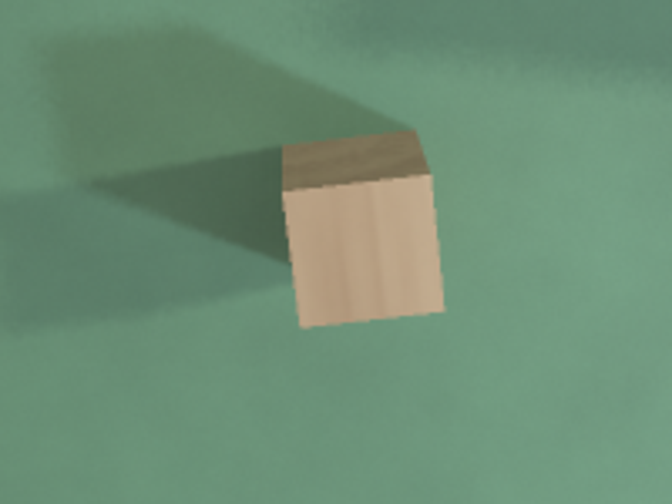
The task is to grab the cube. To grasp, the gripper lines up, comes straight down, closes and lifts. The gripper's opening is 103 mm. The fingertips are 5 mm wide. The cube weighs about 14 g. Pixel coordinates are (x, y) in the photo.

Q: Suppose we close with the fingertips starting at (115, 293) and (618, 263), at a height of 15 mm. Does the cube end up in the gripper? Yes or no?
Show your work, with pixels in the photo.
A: Way in: clear.
The fingers overlap it by 13 mm from their tips.
Width at the pads: 28 mm
Once gripped, the pads press on it head-on.
Weight: about 14 g
Center of mass: (360, 224), 12 mm horizontally from the middle of where it's gripped
The pads can hold that.
Answer: Yes
